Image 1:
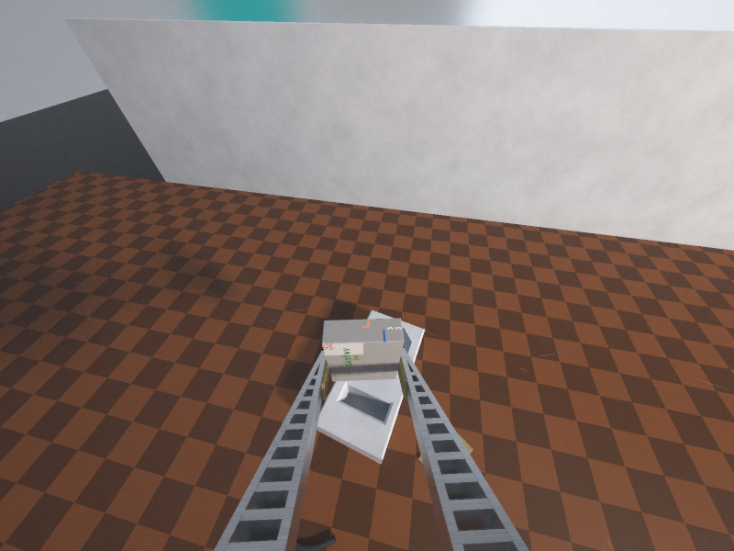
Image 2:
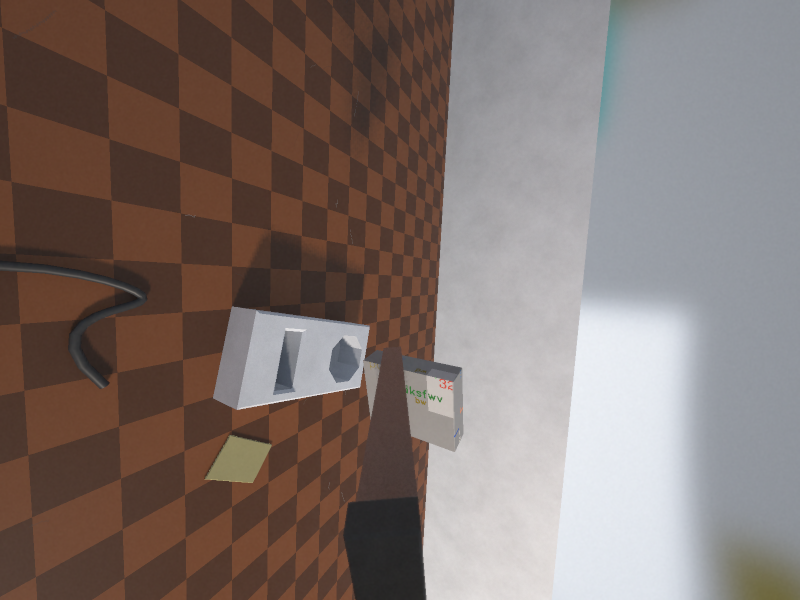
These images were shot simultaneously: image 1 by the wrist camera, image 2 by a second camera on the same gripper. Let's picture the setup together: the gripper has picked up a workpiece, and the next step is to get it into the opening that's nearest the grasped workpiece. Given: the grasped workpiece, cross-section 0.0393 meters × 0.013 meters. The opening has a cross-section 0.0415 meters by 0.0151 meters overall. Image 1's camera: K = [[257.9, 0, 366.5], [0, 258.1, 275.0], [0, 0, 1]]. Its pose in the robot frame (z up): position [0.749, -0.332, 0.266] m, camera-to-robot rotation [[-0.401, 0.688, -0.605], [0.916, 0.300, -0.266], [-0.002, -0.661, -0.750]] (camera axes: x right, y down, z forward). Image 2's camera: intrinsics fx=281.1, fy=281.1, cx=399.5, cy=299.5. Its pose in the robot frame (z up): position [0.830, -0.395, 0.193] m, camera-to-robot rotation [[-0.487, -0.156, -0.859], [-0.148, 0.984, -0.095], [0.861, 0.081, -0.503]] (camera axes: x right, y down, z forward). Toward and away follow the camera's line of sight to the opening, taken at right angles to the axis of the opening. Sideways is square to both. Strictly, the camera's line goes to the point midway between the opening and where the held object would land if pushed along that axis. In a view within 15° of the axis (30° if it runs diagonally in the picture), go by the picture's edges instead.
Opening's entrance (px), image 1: (364, 401)
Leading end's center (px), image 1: (363, 370)
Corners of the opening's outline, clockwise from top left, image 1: (347, 383), (390, 403), (384, 421), (339, 400)
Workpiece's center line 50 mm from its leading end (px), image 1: (362, 331)
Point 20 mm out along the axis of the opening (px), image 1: (364, 394)
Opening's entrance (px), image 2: (290, 360)
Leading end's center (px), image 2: (373, 385)
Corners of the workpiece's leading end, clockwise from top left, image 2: (362, 360), (376, 349), (382, 407), (370, 421)
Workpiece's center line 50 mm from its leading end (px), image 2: (457, 409)
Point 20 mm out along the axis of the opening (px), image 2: (310, 366)
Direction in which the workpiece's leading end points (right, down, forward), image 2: [-0.86, -0.08, 0.50]
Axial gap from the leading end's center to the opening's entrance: 73 mm
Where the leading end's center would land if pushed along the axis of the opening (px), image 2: (289, 361)
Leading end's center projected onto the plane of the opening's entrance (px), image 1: (364, 403)
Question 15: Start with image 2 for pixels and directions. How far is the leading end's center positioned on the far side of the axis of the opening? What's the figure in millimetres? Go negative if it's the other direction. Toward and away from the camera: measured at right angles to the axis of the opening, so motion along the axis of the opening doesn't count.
-1
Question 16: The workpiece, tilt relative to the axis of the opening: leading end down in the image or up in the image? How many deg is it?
0°
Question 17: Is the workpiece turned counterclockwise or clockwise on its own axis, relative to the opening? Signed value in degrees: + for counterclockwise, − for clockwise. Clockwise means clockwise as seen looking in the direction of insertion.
26
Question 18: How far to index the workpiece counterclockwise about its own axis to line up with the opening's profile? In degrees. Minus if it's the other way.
-26
